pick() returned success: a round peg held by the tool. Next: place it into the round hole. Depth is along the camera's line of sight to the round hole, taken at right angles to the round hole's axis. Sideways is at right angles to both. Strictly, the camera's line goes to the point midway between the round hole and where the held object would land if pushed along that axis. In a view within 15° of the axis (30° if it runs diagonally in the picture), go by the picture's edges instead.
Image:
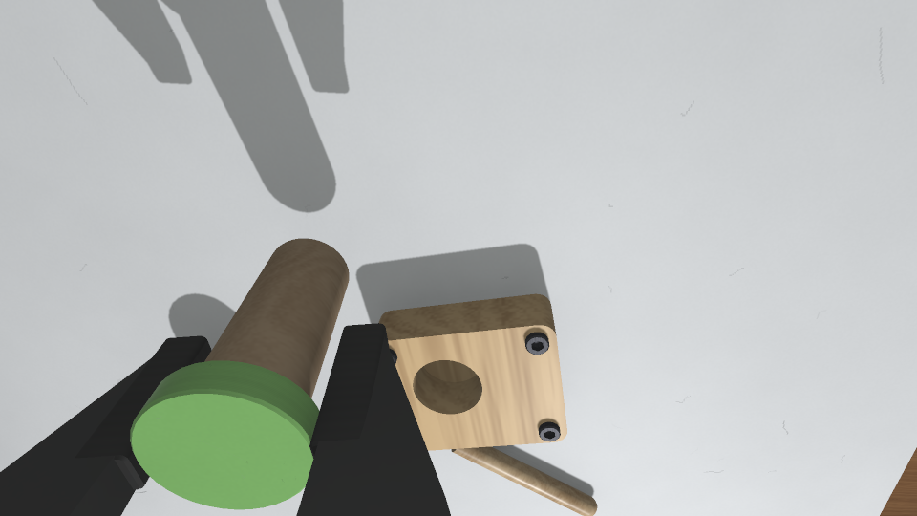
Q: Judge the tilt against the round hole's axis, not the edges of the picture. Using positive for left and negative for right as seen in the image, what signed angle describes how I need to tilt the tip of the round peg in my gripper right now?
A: -6.9°

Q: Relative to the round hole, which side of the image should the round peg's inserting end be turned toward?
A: Right

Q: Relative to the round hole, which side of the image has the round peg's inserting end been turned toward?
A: Left

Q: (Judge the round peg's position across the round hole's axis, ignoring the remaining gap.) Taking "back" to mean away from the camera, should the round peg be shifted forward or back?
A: back

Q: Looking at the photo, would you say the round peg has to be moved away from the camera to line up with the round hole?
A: Yes

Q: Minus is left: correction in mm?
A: 47.8 mm

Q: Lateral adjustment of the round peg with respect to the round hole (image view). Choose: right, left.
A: Right

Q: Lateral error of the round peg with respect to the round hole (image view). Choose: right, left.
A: Left
